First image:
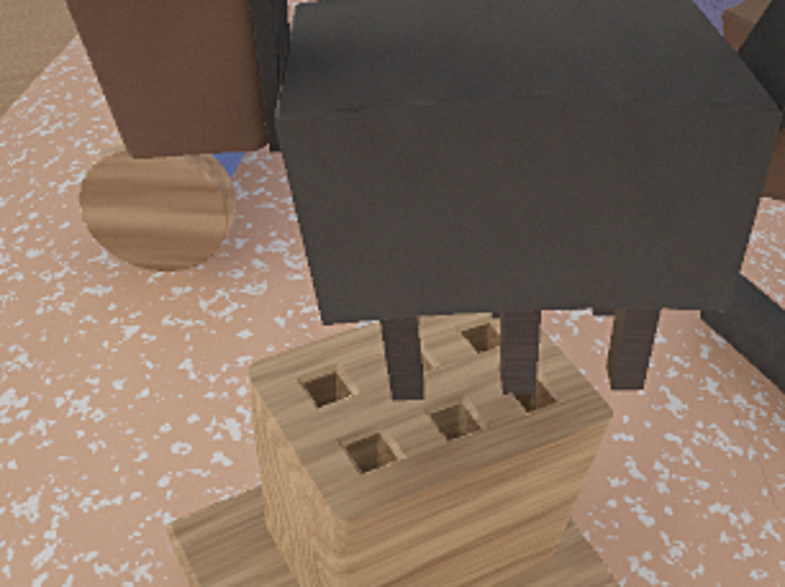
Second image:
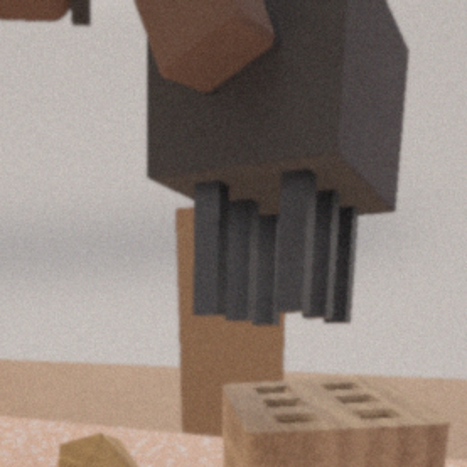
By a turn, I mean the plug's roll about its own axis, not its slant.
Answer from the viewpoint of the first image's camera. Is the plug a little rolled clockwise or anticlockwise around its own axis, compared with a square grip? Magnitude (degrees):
0 degrees
